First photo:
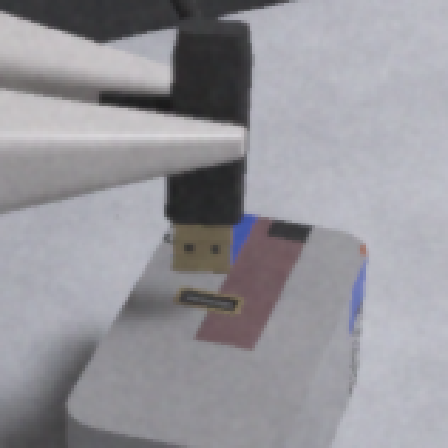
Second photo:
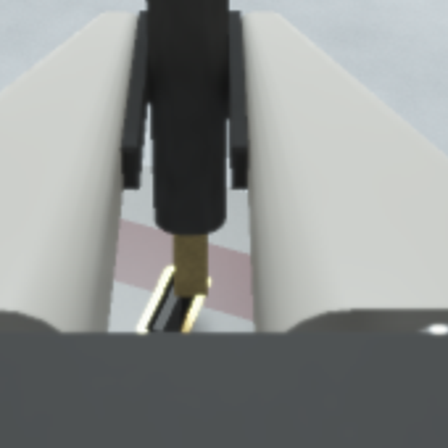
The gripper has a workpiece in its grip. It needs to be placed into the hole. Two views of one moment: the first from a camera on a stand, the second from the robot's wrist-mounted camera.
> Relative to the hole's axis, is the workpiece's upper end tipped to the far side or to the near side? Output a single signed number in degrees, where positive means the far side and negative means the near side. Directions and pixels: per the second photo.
1

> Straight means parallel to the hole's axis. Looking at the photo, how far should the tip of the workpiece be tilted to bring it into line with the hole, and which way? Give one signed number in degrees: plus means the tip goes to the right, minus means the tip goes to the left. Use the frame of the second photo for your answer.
-5°

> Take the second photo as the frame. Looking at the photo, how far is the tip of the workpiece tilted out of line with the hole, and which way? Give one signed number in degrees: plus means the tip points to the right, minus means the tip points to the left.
5°

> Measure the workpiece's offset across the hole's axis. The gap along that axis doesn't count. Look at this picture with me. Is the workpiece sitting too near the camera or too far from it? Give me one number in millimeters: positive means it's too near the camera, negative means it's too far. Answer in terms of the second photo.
+1.7 mm

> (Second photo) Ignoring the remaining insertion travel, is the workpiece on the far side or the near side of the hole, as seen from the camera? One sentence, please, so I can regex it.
It is on the near side.

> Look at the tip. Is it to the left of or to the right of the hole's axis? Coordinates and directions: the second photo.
right

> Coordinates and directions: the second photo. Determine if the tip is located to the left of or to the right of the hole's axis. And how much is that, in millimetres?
right, 1.9 mm

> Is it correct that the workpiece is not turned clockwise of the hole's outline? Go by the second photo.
Yes

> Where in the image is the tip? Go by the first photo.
(200, 267)

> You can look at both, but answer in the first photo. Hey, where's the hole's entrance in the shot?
(208, 300)

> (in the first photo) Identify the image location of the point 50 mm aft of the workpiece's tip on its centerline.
(213, 43)

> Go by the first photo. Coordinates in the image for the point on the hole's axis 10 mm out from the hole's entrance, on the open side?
(209, 260)

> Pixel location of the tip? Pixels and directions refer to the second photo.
(191, 266)

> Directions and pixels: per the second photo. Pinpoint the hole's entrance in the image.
(174, 304)

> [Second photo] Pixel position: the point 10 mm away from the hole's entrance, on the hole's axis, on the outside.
(179, 252)

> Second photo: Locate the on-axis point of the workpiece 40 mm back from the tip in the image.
(188, 7)

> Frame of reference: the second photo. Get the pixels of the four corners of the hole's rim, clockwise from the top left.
(172, 270), (204, 279), (177, 340), (143, 330)

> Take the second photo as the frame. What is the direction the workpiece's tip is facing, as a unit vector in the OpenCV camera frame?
[0.00, 0.86, 0.51]

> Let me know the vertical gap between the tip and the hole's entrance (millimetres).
9.4 mm

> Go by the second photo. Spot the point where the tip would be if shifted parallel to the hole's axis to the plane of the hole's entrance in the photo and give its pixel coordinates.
(187, 314)

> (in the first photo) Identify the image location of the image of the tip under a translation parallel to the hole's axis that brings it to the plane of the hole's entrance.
(199, 305)

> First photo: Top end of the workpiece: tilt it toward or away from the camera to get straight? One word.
toward

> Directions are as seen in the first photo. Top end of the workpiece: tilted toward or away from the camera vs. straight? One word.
away
